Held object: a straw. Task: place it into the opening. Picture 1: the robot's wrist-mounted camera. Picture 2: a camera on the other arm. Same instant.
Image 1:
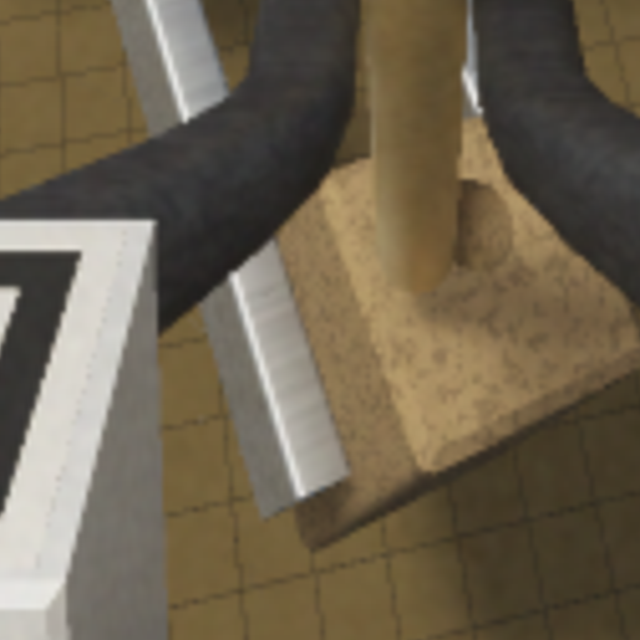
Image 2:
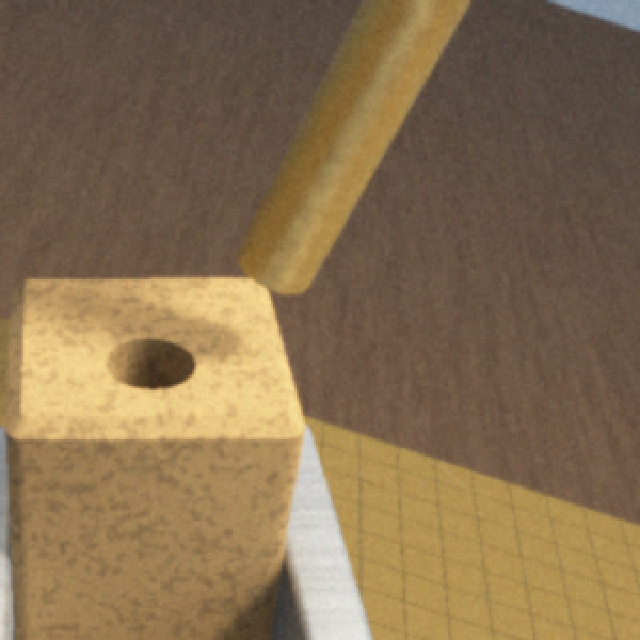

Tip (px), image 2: [273, 267]
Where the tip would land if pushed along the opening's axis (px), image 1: [386, 280]
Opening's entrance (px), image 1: [474, 224]
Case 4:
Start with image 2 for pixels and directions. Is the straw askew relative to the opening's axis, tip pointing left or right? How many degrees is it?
17° left
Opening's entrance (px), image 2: [150, 363]
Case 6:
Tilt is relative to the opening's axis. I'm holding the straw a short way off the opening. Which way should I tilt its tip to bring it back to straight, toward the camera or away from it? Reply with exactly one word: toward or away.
toward
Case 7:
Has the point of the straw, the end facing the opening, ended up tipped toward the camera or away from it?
Away from it
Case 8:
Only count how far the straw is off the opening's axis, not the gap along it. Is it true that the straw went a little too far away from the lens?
Yes
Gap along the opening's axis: 9 mm
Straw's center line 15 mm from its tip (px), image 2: [350, 123]
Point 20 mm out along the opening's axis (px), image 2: [162, 163]
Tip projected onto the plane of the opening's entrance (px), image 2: [262, 354]
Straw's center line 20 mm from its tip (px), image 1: [416, 170]
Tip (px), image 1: [416, 250]
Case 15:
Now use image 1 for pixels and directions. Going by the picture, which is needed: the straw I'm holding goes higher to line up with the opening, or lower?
higher
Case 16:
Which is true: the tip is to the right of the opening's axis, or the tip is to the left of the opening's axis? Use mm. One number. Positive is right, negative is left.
-9
